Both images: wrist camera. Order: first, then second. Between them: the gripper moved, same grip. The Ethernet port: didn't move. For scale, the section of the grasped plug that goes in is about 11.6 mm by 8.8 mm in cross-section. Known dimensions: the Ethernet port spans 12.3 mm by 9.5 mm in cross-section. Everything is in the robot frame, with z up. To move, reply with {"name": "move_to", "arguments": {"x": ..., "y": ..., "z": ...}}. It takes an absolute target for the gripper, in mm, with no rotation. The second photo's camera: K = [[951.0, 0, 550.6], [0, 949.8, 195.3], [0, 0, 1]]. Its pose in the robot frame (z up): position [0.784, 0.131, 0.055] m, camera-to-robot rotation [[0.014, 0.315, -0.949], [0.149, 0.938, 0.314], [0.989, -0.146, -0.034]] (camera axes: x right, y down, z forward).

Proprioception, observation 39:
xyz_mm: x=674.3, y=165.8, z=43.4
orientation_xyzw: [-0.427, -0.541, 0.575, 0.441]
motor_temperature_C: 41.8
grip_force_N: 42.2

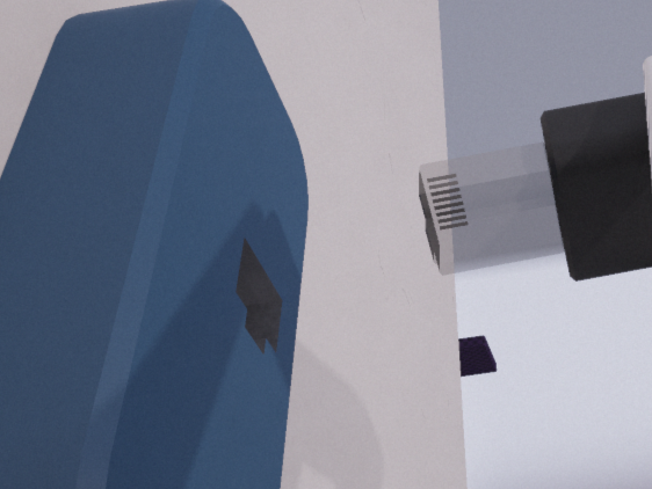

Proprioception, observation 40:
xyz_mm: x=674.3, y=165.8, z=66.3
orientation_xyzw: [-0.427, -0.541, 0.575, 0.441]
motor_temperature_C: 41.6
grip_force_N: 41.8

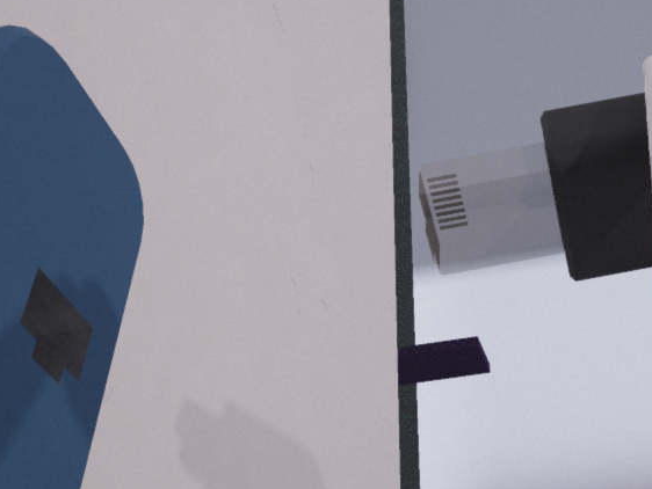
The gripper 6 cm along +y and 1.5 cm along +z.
{"name": "move_to", "arguments": {"x": 674.3, "y": 225.8, "z": 81.3}}
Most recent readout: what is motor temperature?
41.6 C
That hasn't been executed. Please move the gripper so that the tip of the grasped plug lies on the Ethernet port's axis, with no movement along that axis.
{"name": "move_to", "arguments": {"x": 683.1, "y": 168.7, "z": 66.3}}
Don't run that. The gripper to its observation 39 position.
{"name": "move_to", "arguments": {"x": 674.3, "y": 165.8, "z": 43.4}}
